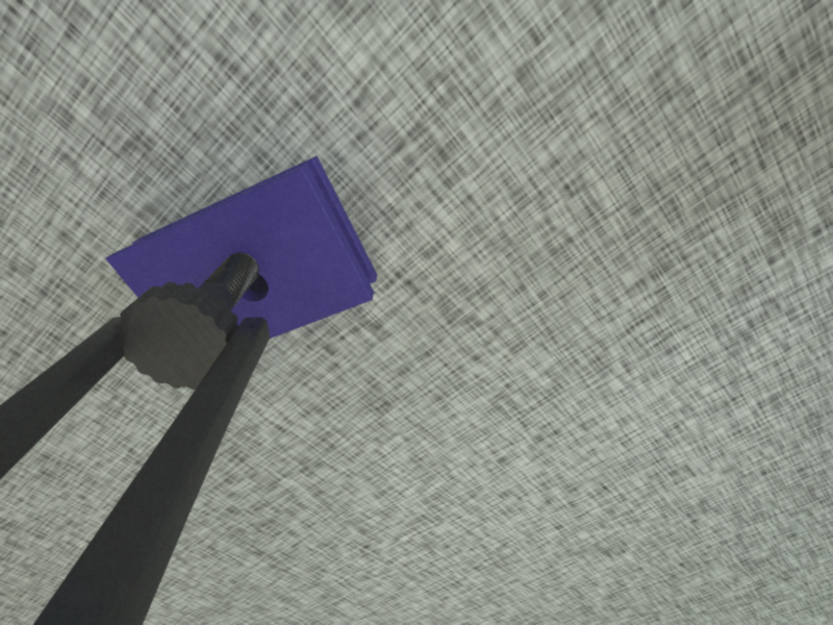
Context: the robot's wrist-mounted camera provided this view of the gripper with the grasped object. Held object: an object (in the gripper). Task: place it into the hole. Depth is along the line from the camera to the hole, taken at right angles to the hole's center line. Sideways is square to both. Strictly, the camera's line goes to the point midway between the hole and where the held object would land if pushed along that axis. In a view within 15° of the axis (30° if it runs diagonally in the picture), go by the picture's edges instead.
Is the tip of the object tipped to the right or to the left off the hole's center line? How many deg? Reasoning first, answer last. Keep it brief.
Tip at (243,266)
30 mm back along its center line: (200,315)
If it were straight, that would be at (198,315)
The difference has a component of 1.6 px to the right
At about 4.45 px/mm, that's 1.6 / 4.45 = 0.4 mm
Its back end leans asin(0.4 / 30) = 1° that way, so its tip points to the left
=> Left, 1°

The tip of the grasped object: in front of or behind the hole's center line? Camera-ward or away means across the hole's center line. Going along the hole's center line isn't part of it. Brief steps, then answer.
Tip at (243,266), hole at (251,286)
Gap along the axis ≈ 1.1 mm
Pushed straight in, it lands at (244,265)
Its miss has a component of 13.2 px toward the viewer
Scale that way ≈ 2.75 px/mm
Offset = 13.2 / 2.75 = 4.8 mm
=> In front

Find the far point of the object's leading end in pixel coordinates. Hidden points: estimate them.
(234,277)

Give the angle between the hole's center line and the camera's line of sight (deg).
33°

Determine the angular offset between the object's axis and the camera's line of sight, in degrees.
31°
